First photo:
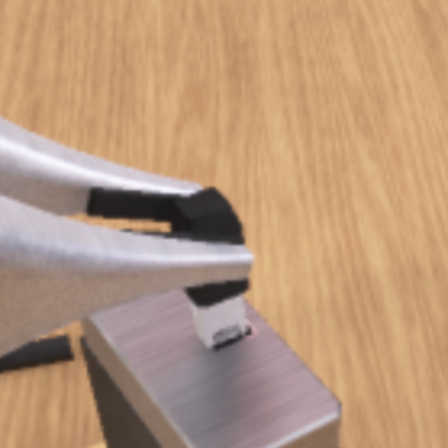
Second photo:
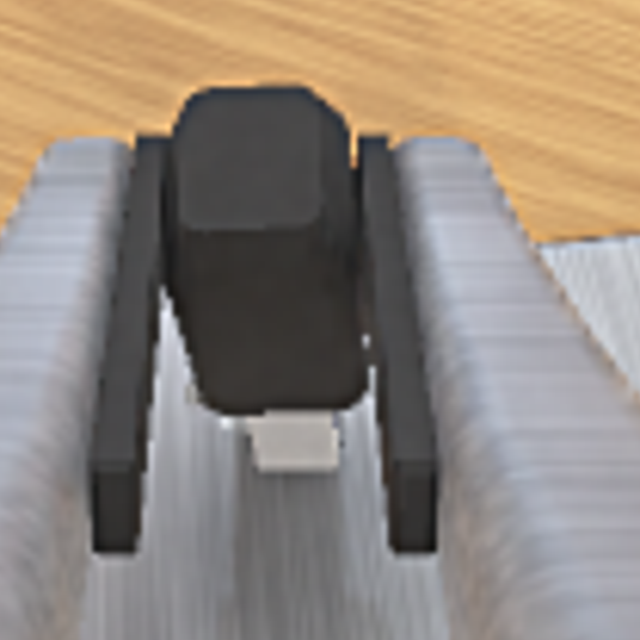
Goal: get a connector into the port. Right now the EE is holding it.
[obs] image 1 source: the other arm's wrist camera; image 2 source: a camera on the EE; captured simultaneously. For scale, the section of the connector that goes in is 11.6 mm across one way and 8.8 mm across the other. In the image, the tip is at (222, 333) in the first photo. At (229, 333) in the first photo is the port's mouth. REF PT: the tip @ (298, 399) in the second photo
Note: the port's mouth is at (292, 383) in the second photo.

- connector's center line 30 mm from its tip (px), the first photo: (207, 236)
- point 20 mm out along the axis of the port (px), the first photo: (225, 274)
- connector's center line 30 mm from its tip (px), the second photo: (263, 224)
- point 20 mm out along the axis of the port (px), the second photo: (288, 265)
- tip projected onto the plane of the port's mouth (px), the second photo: (298, 408)
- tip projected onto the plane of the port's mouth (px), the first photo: (222, 337)
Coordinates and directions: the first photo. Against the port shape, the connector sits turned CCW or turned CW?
CW
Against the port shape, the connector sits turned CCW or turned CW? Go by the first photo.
CW
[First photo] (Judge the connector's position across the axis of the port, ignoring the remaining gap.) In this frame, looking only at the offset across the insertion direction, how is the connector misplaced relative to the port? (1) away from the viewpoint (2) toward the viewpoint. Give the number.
2
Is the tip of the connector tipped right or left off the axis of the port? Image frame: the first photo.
right
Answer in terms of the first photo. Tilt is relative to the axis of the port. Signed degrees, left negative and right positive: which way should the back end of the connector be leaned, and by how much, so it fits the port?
+3°
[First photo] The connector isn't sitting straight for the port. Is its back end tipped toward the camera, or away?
Away
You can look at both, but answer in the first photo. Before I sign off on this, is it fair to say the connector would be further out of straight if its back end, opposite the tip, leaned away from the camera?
Yes
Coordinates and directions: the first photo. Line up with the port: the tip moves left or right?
right
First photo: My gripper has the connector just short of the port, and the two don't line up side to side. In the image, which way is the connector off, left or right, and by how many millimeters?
Left, 1.8 mm
